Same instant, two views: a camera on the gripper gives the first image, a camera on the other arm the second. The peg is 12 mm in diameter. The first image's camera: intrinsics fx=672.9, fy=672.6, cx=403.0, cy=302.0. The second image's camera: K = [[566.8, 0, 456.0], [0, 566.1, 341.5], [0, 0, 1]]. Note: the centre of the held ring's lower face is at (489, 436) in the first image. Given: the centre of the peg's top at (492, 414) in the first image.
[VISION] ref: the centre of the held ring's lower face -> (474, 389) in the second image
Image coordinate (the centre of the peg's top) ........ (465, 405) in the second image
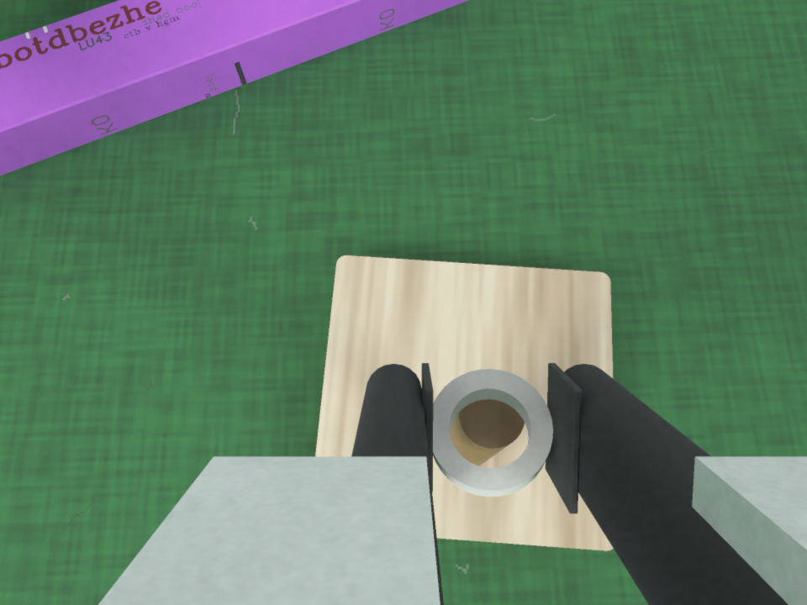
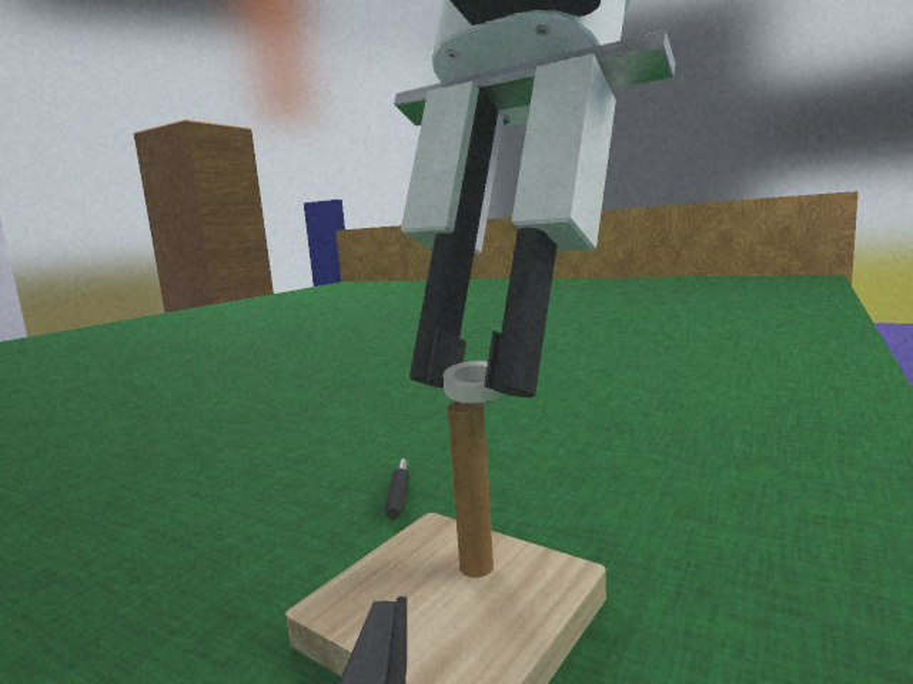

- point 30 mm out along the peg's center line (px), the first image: (519, 382)
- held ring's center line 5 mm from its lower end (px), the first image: (489, 428)
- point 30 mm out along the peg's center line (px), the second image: (459, 315)
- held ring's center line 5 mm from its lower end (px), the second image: (473, 375)
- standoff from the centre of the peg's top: 5 mm
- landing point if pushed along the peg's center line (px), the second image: (475, 402)
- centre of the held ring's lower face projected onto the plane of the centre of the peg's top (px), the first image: (485, 439)
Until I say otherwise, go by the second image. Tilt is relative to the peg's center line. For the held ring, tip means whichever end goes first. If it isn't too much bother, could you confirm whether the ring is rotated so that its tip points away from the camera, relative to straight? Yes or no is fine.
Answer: Yes
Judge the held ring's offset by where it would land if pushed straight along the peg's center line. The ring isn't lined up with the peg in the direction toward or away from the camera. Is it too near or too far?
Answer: Too far
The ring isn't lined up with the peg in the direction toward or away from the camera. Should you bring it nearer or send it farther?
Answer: Nearer
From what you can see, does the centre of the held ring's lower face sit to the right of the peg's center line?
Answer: yes
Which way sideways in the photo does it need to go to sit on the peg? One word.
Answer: left
